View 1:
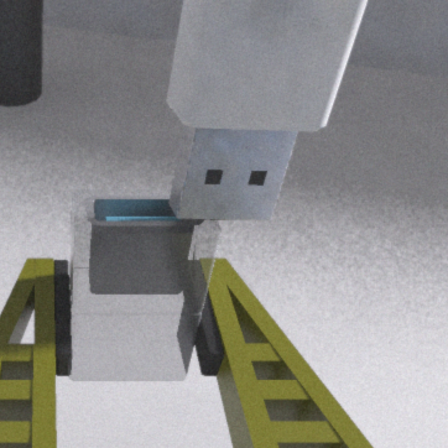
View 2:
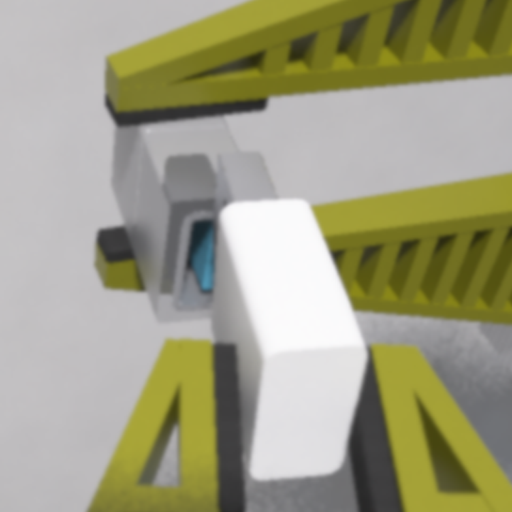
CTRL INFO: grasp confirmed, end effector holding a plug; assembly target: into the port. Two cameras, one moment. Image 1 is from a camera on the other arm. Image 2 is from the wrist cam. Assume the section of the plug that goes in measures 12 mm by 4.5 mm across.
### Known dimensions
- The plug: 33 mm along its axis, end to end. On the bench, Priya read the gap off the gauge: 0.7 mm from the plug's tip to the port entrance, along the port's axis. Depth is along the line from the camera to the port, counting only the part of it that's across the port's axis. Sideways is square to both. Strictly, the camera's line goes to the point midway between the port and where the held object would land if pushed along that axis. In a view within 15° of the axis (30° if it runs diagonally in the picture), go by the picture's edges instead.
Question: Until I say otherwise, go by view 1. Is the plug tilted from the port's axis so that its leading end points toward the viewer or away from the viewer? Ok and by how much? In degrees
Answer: Toward, 7°
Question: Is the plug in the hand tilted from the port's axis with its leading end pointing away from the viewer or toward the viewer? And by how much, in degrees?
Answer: Toward, 7°
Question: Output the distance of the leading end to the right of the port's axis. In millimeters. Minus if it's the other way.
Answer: +9.3
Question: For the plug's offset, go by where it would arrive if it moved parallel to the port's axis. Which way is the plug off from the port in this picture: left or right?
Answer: right
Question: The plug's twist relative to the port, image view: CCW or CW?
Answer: CCW
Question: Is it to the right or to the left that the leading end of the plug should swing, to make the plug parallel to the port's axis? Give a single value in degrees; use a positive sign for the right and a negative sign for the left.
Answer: +1
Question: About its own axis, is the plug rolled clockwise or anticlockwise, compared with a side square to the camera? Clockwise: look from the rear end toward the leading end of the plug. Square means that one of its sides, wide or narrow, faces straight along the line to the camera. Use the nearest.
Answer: Anticlockwise
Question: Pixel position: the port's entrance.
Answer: [143, 210]
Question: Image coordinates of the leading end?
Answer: [218, 212]
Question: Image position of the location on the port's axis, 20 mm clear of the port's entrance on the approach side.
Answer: [164, 49]
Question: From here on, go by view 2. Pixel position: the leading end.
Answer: [235, 199]
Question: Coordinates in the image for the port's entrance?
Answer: [207, 262]
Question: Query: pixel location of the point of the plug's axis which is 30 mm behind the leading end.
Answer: [298, 395]
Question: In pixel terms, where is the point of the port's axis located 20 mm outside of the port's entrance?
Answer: [258, 389]
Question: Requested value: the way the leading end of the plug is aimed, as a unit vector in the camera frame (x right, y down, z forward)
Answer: [-0.13, -0.72, 0.69]
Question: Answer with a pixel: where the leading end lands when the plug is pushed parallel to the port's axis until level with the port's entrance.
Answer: [233, 195]
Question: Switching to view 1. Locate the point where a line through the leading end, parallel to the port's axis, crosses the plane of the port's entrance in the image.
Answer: [217, 217]
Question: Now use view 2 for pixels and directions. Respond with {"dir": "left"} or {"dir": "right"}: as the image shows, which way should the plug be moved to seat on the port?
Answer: {"dir": "left"}
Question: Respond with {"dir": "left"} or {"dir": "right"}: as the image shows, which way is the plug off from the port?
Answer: {"dir": "right"}
